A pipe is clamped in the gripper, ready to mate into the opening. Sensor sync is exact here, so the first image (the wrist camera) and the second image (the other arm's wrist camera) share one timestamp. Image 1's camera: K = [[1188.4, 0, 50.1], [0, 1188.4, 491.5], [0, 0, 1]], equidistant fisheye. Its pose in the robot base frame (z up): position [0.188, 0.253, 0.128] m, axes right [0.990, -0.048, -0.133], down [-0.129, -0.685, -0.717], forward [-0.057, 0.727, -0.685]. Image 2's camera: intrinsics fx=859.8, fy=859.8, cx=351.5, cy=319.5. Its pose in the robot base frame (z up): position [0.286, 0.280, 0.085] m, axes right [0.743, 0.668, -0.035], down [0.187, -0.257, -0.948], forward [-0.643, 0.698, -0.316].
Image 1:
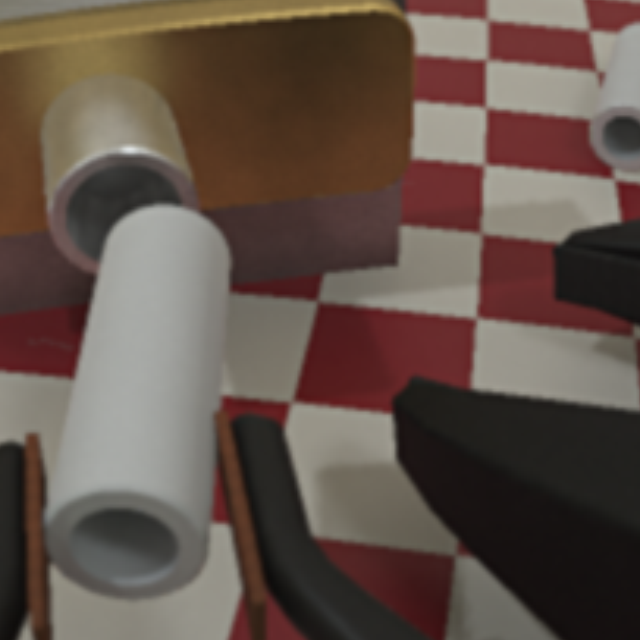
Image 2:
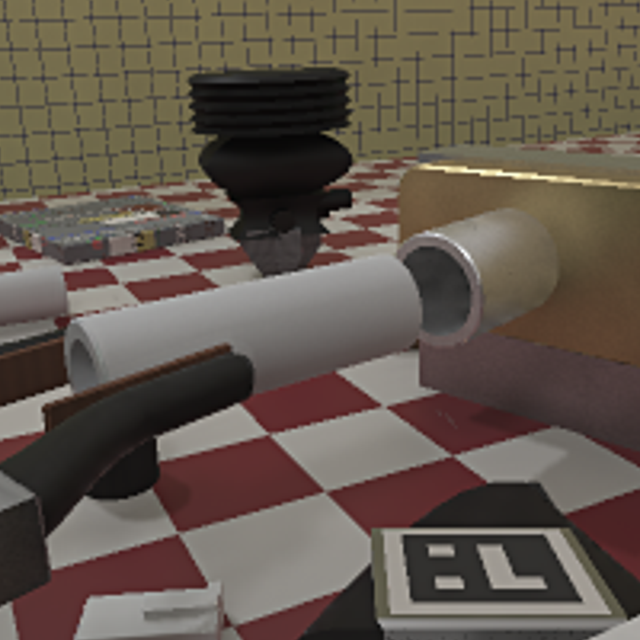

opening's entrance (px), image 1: (124, 216)
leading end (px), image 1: (166, 260)
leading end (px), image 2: (389, 303)
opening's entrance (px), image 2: (433, 291)
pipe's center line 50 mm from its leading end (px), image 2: (99, 376)
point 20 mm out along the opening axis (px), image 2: (362, 319)
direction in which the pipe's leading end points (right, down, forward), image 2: [0.80, -0.21, 0.56]
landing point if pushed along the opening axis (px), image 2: (451, 279)
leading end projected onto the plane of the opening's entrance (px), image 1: (151, 195)

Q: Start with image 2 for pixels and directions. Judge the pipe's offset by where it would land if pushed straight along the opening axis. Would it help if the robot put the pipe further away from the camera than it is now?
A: Yes

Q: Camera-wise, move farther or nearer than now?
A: Farther

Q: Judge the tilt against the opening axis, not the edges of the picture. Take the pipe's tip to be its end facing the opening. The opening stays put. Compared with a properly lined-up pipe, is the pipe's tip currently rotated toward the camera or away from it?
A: The tip is rotated 10.3° toward the camera.

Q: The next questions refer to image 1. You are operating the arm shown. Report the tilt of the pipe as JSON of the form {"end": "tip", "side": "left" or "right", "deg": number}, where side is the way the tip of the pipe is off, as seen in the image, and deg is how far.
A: {"end": "tip", "side": "right", "deg": 11.6}

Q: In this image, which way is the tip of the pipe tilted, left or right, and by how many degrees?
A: Right, 11.6 degrees
